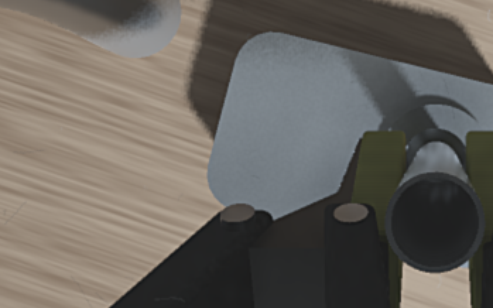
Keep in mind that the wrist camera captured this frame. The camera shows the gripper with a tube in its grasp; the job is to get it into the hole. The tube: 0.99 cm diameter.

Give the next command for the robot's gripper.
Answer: It's lined up and straight, so slide it straight in.
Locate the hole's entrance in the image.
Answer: (435, 161)
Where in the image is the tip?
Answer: (436, 163)
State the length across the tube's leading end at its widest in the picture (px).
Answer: 43
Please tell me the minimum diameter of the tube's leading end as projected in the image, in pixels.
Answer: 43
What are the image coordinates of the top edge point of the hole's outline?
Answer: (435, 128)
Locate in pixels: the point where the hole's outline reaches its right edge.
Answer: (469, 161)
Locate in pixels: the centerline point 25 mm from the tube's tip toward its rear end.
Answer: (435, 170)
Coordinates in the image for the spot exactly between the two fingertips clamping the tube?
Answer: (435, 168)
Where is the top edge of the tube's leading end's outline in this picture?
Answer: (436, 141)
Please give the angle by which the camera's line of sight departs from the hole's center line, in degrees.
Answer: 3.3
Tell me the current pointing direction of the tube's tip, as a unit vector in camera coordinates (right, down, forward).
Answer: [0.00, 0.08, 1.00]
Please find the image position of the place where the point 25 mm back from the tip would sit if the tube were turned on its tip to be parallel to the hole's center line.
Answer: (436, 170)
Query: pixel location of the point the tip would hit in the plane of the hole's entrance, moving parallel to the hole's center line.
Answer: (436, 162)
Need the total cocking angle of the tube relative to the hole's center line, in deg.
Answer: 0.4
